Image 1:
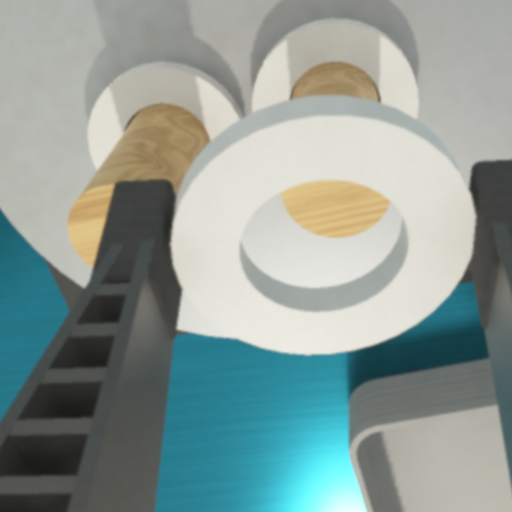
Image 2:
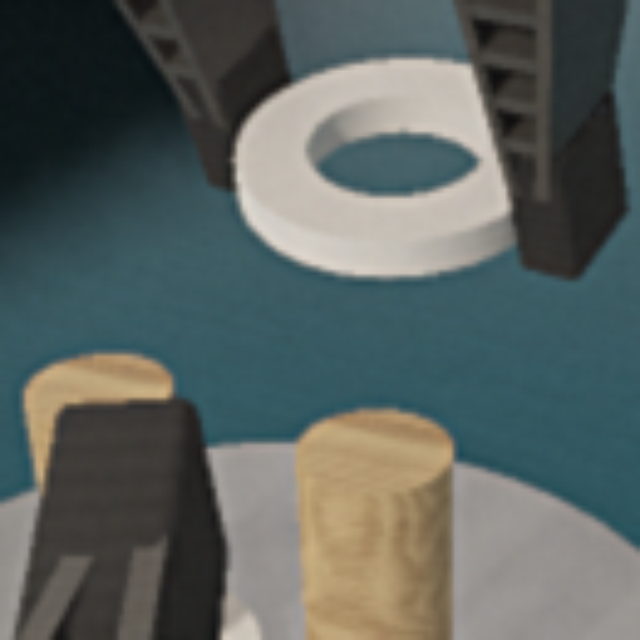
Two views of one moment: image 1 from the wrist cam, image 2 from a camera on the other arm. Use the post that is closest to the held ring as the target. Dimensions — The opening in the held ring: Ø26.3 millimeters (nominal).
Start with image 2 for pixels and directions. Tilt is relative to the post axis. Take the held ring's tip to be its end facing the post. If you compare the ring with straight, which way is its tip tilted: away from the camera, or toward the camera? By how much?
Away from the camera, 11 degrees
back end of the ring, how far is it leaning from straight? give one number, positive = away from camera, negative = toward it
-11°
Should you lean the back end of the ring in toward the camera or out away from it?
away
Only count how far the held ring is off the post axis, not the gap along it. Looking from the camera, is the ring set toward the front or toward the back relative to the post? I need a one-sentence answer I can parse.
It is set toward the back.
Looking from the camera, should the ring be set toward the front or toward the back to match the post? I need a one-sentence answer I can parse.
It should be set toward the front.
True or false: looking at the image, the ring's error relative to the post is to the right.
True
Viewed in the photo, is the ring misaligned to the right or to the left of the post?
Right
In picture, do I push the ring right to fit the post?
No
